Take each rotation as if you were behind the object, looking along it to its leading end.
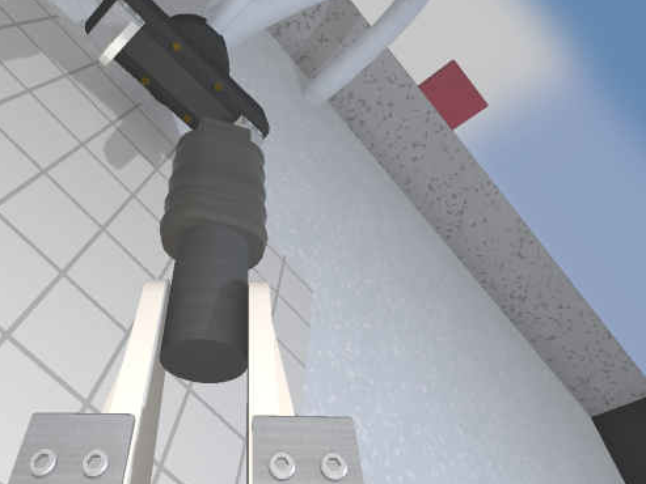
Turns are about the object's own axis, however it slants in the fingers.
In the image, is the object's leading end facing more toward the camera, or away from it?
away
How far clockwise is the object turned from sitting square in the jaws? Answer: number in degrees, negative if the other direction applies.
17
